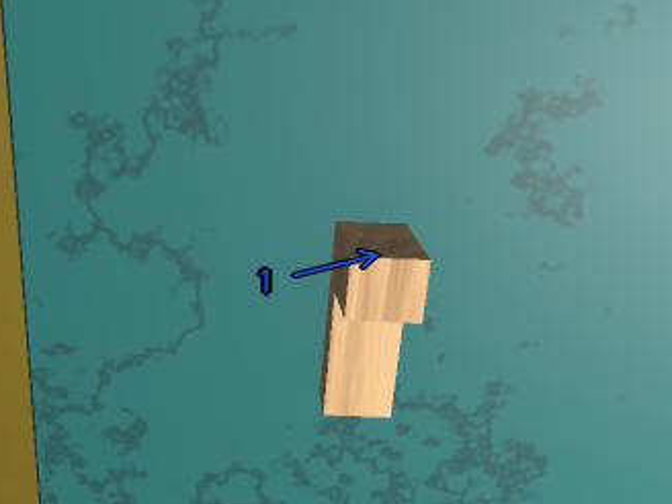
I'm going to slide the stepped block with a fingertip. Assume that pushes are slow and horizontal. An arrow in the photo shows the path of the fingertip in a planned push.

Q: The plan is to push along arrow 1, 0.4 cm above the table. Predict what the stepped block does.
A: It slides, and turns clockwise by about 35° (seen from above).
